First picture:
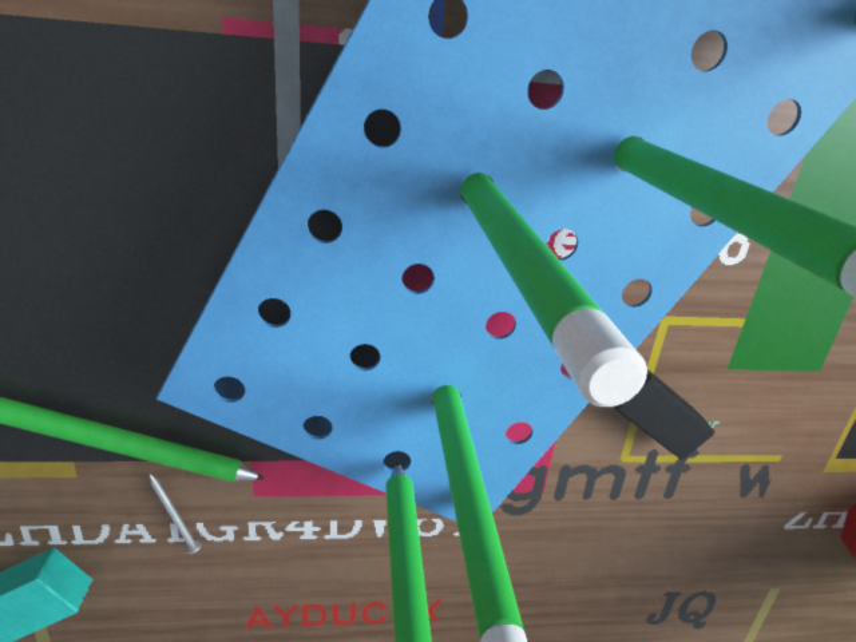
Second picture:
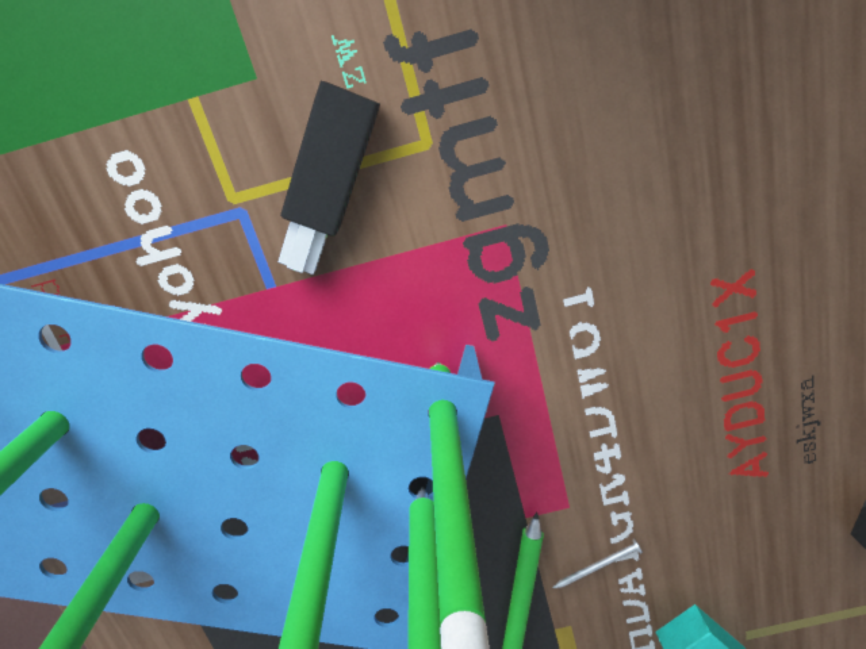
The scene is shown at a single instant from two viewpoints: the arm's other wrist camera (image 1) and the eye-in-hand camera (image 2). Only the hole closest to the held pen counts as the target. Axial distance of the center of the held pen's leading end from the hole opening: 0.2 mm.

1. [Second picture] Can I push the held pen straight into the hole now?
Yes. It's lined up and straight, so slide it straight in.
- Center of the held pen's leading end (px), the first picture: [397, 462]
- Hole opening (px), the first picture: [397, 462]
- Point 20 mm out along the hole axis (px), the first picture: [401, 508]
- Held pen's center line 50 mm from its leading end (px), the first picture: [409, 599]
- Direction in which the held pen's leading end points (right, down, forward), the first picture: [-0.11, -0.45, 0.89]
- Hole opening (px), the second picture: [422, 488]
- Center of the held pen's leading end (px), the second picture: [422, 488]
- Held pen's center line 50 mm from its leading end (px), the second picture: [425, 615]
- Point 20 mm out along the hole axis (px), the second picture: [423, 530]
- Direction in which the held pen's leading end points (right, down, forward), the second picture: [-0.03, -0.36, 0.93]
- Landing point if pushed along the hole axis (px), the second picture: [422, 487]
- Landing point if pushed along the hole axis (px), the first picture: [397, 462]
